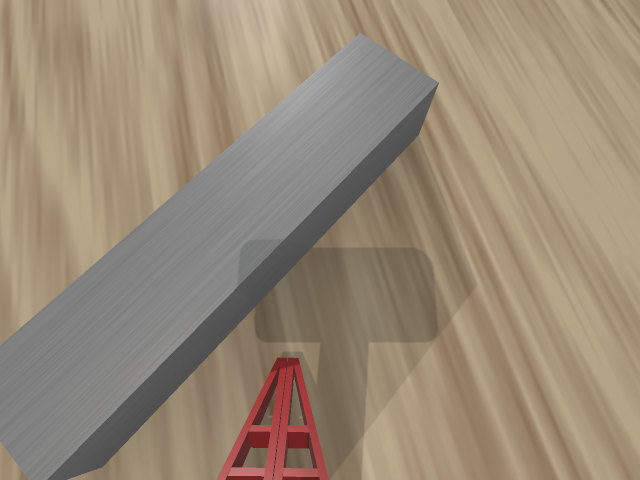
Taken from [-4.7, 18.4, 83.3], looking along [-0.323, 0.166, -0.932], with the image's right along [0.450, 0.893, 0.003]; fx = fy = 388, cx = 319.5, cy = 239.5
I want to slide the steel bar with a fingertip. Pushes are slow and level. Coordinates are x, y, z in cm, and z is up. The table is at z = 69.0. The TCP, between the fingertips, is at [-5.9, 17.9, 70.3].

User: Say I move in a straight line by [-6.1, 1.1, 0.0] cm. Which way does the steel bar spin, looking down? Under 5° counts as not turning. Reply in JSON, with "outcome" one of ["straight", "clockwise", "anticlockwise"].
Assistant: {"outcome": "straight"}

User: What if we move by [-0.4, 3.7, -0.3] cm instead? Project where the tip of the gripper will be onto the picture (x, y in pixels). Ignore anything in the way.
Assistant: [380, 302]

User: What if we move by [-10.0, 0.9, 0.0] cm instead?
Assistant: [203, 124]
